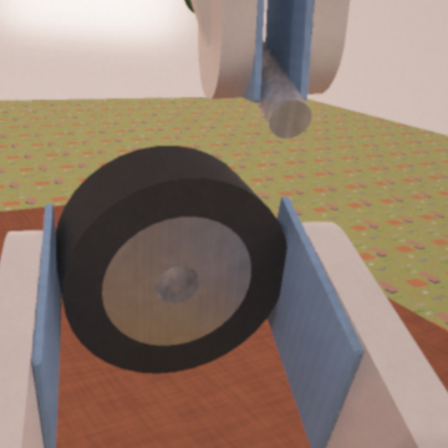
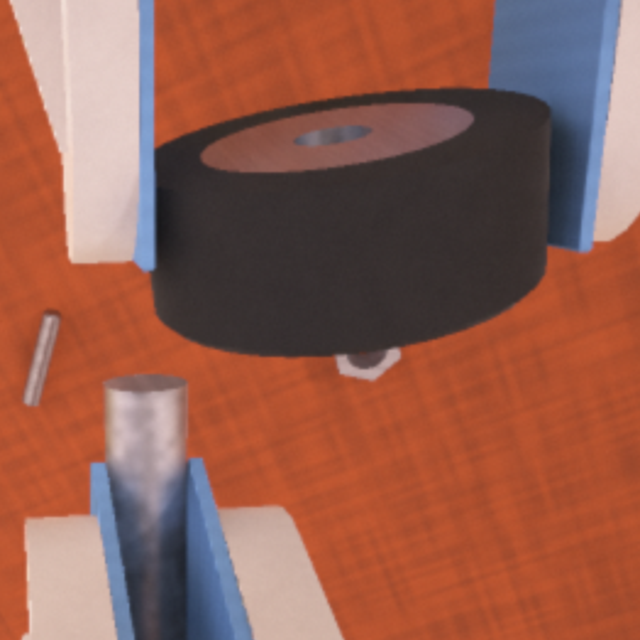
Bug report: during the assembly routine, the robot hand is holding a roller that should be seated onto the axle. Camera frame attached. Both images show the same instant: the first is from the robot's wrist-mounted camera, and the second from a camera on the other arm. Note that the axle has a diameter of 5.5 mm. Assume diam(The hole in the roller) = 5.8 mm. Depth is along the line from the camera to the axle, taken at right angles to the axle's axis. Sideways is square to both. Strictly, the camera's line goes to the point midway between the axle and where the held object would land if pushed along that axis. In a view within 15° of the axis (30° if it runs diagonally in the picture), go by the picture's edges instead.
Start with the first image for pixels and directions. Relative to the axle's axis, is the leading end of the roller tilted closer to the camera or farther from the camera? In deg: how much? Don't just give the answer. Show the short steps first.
Leading end at (155, 240)
10 mm back along its center line: (173, 277)
If it were straight, that would be at (162, 287)
The difference has a component of 5.4 px closer to the camera
At about 5.59 px/mm, that's 5.4 / 5.59 = 1.0 mm
Its rear end leans asin(1.0 / 10) = 6° that way, so its leading end points farther from the camera
=> 6° farther
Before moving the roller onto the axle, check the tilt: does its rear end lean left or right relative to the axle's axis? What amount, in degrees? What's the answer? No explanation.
11° right
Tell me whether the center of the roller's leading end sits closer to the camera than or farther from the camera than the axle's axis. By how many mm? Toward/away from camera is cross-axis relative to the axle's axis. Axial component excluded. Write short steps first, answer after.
The first image: leading end at (155, 240), axle at (290, 120)
The second image: leading end at (341, 288), axle at (145, 382)
Let g be the gap along the axis, d the offset away from the first image's camera, and s the offset to the right in the first image
s ≈ -22.5 mm
In the first image it looks 4.9 mm out along the axis: 0.55 g + 0.81 d + 0.21 s = 4.9
In the second image it looks 7.1 mm out along the axis: 0.98 g + 0.19 d - 0.1 s = 7.1
Solving: g = 3.0 mm, d = 9.8 mm
=> 9.8 mm farther
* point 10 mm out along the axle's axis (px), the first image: (314, 159)
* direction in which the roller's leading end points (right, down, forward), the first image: [-0.16, -0.47, 0.87]
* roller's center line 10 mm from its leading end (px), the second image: (334, 160)
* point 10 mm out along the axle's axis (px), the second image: (143, 226)
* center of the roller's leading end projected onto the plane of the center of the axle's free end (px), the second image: (339, 328)
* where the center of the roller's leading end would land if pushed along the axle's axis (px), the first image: (153, 226)
